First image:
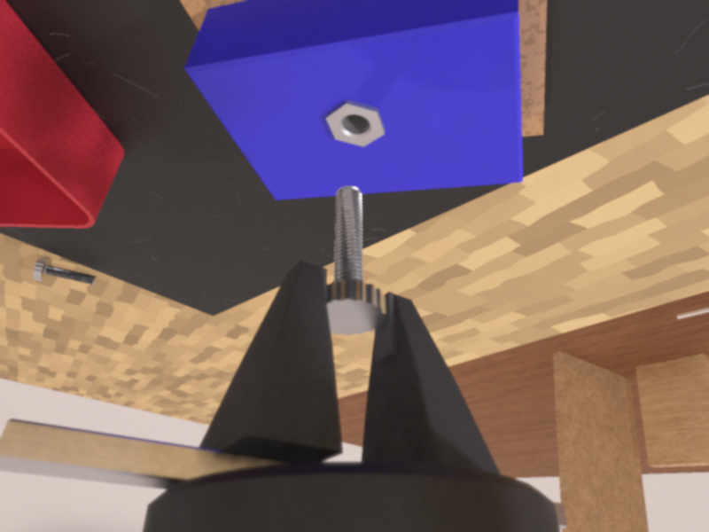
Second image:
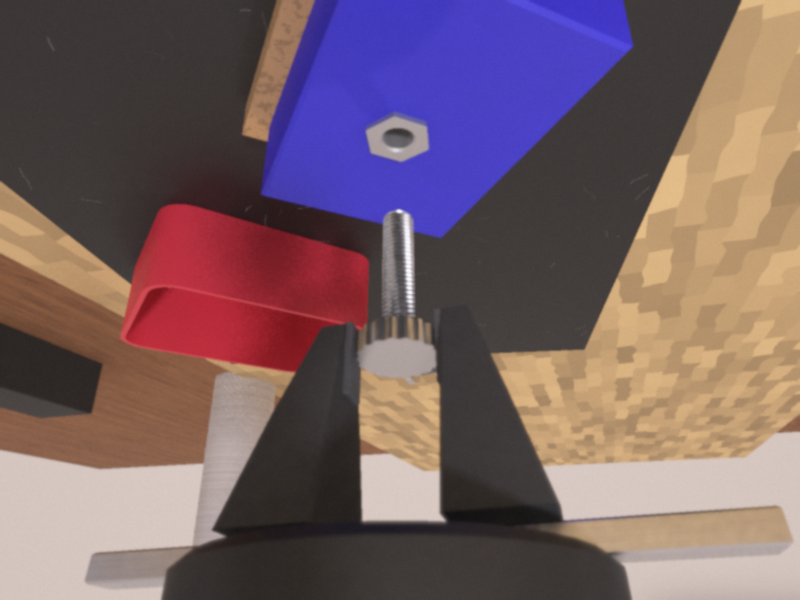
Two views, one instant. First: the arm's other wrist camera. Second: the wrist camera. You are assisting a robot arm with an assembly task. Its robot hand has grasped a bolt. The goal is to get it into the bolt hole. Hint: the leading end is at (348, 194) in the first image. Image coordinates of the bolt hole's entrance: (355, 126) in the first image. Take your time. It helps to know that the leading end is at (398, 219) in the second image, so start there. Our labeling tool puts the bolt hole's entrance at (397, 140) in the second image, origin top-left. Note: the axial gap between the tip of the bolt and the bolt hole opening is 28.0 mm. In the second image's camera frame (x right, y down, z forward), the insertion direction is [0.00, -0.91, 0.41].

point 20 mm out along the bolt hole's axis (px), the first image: (347, 174)
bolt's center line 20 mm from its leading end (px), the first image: (348, 248)
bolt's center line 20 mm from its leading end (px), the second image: (398, 280)
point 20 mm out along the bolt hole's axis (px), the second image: (397, 198)
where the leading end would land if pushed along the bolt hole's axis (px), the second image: (398, 135)
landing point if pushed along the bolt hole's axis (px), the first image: (360, 124)
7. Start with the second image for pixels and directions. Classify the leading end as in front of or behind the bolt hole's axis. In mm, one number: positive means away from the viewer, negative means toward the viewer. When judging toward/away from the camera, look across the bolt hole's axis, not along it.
-2
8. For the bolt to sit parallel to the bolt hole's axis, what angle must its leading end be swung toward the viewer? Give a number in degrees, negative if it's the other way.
10
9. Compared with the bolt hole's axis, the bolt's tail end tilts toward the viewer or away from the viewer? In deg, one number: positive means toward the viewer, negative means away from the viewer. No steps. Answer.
10
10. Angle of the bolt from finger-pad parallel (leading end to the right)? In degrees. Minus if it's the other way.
0
